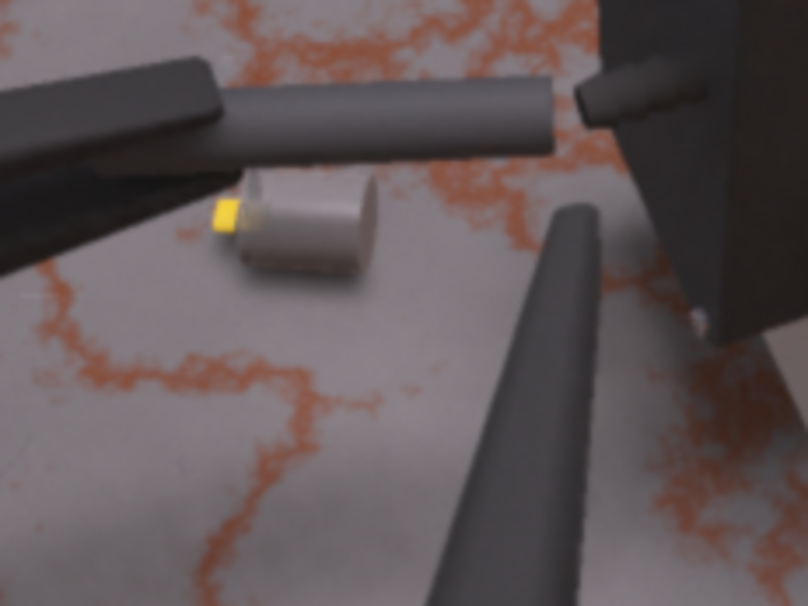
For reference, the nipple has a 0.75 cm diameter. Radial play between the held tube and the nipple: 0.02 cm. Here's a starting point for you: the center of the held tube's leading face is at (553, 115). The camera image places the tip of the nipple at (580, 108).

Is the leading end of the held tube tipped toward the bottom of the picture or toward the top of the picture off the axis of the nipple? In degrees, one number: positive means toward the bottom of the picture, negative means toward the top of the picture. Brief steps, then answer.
Leading end at (553, 115)
30 mm back along its center line: (301, 126)
If it were straight, that would be at (310, 189)
The difference has a component of 63.6 px toward the top of the picture
At about 8.46 px/mm, that's 63.6 / 8.46 = 7.5 mm
Its back end leans asin(7.5 / 30) = 14° that way, so its leading end points toward the bottom of the picture
Answer: 14
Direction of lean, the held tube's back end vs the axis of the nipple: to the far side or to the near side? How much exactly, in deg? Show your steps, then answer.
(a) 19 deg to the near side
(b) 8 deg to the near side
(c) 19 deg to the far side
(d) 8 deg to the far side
If it were straight, the held tube would be seen about 81° from end-on
It's seen about 89° from end-on
Its back end leans 89 - 81 = 8° to the far side, so its leading end points to the near side
Answer: d
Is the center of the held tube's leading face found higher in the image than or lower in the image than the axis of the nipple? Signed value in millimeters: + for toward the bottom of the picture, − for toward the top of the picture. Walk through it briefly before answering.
Leading end at (553, 115), nipple at (580, 108)
Gap along the axis ≈ 3.8 mm
Pushed straight on, it lands at (583, 106)
Its miss has a component of 1.0 px toward the top of the picture
Scale that way ≈ 8.17 px/mm
Offset = 1.0 / 8.17 = 0.1 mm
Answer: -0.1
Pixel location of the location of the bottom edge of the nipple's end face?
(587, 130)
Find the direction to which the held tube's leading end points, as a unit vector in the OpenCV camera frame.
[0.99, -0.04, 0.13]
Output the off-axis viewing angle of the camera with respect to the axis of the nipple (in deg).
80 deg
